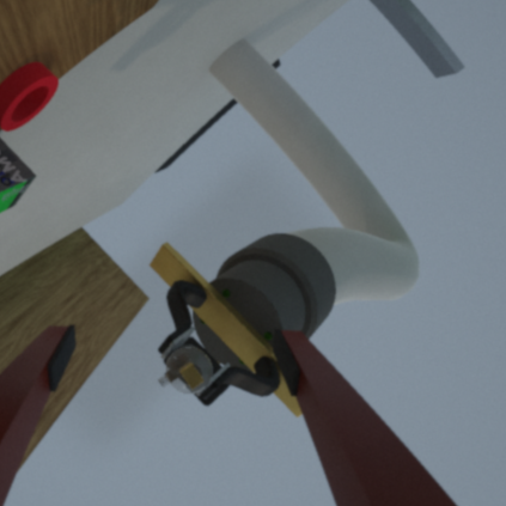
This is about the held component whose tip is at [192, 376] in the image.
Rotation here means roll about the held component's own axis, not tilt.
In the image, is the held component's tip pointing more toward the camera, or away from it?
toward

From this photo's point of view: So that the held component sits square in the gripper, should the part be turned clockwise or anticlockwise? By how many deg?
anticlockwise, 8°
